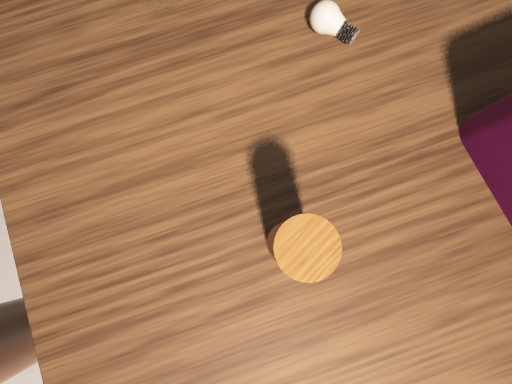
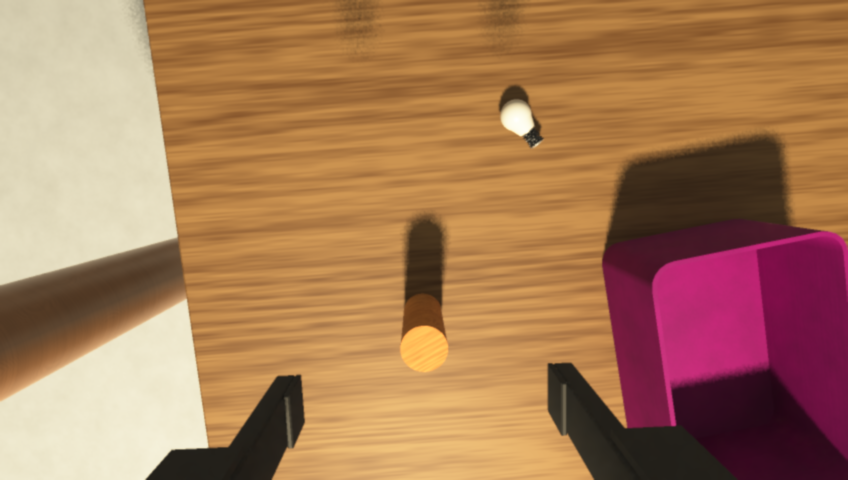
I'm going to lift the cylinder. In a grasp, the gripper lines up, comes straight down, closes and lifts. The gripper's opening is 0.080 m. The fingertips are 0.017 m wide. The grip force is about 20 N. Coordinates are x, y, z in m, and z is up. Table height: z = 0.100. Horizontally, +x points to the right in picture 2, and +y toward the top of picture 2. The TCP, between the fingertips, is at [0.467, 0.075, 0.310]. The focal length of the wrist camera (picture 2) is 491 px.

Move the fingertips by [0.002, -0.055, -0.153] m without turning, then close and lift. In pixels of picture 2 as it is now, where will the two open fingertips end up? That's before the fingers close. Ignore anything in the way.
[362, 370] and [485, 365]

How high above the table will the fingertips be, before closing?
0.057 m

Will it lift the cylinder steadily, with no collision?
No

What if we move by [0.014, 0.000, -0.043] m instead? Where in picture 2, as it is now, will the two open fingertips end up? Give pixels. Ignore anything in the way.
[361, 350] and [553, 341]

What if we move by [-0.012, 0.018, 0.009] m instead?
[254, 356] and [516, 344]
